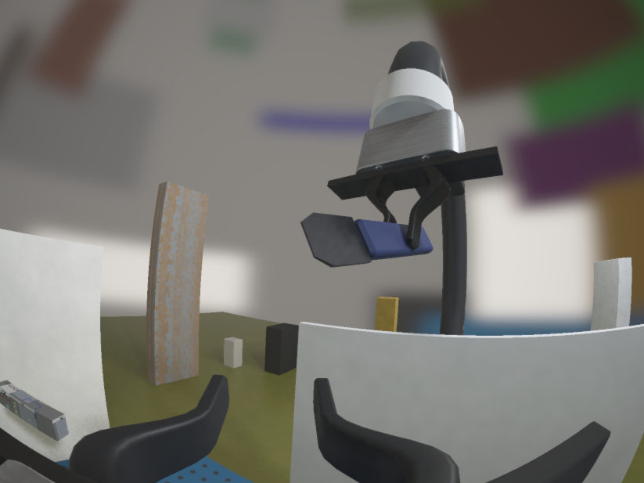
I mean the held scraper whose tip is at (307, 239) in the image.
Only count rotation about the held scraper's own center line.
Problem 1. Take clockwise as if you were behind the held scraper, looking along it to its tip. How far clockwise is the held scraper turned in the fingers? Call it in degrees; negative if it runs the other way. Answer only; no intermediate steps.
25

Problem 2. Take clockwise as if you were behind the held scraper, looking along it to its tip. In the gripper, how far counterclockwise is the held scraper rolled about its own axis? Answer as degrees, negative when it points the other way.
-25

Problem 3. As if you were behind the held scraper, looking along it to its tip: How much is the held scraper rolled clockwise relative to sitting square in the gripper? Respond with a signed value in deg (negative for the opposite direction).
25
